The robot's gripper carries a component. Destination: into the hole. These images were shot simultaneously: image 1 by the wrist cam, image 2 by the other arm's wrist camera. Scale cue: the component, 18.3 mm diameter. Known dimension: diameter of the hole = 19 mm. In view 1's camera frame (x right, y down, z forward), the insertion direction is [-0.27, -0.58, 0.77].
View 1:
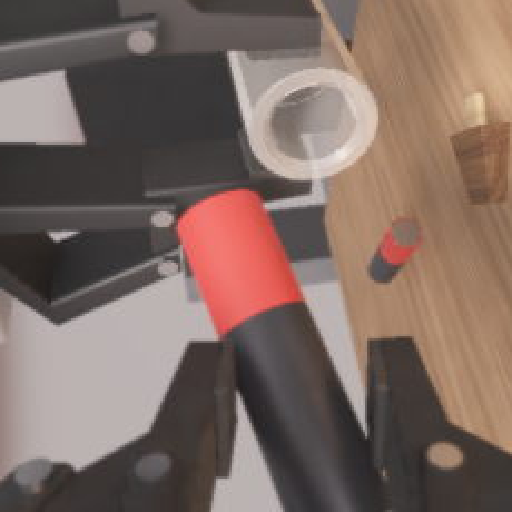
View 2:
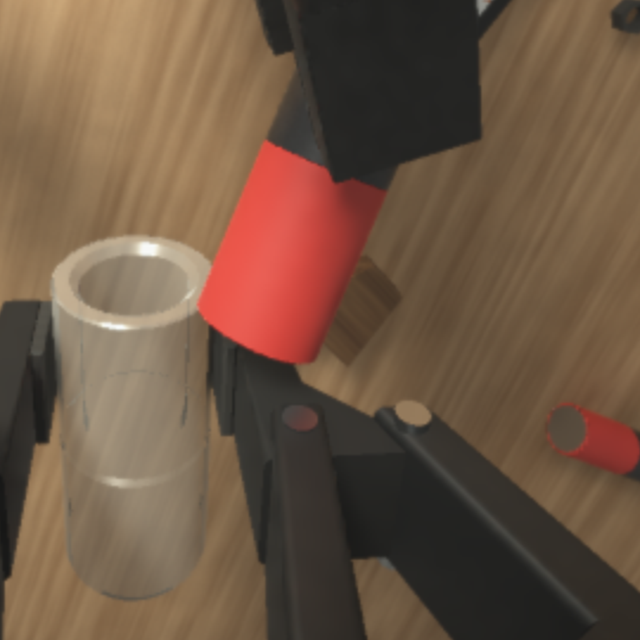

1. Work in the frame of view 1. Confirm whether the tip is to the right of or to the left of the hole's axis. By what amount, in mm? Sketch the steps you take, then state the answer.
Tip at (219, 213), hole at (315, 128)
Gap along the axis ≈ 3.9 mm
Pushed straight in, it lands at (217, 201)
Its miss has a component of 113.3 px to the left
Scale that way ≈ 4.73 px/mm
Offset = 113.3 / 4.73 = 24.0 mm
So: left, 24.0 mm

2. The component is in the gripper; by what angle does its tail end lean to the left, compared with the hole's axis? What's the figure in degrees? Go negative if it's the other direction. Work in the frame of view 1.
-9

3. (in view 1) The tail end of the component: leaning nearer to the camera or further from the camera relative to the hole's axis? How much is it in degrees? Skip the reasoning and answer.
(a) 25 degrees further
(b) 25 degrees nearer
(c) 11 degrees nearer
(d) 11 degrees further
a

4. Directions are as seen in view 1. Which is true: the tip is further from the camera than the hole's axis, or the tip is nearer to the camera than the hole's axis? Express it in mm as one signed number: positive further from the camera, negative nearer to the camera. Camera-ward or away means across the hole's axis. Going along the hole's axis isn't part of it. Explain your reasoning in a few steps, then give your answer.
View 1: tip at (219, 213), hole at (315, 128)
View 2: tip at (255, 330), hole at (134, 275)
Let g be the gap along the axis, d the offset away from view 1's camera, and s the offset to the right in view 1
s ≈ -24.0 mm
In view 1 it looks 9.3 mm out along the axis: 0.59 g + 0.8 d + 0.12 s = 9.3
In view 2 it looks -8.0 mm out along the axis: 0.84 g + 0.11 d + 0.53 s = -8.0
Solving: g = 4.0 mm, d = 12.3 mm
So: 12.3
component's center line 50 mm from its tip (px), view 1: (314, 446)
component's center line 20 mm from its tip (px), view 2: (309, 201)
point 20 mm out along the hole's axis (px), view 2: (133, 168)
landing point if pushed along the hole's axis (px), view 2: (254, 353)

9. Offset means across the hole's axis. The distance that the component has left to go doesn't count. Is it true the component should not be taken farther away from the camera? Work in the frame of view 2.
No
